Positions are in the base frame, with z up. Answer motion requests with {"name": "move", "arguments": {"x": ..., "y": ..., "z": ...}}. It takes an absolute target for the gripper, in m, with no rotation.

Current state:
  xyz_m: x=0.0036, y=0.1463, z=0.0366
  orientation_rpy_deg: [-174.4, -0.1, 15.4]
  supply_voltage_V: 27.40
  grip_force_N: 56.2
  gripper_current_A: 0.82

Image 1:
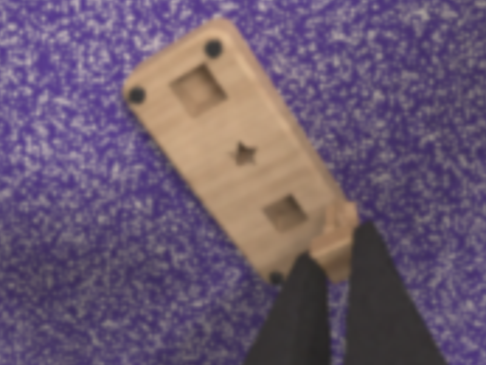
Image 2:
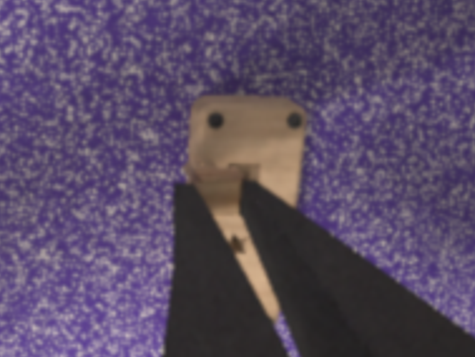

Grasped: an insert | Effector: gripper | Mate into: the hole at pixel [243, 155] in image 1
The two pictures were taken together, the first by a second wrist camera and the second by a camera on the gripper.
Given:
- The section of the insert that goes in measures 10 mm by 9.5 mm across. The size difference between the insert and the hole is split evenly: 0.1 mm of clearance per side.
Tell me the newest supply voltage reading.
27.40 V
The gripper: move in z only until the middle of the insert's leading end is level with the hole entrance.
{"name": "move", "arguments": {"x": 0.0036, "y": 0.1463, "z": 0.0338}}
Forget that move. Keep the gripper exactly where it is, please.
{"name": "move", "arguments": {"x": 0.0036, "y": 0.1463, "z": 0.0366}}
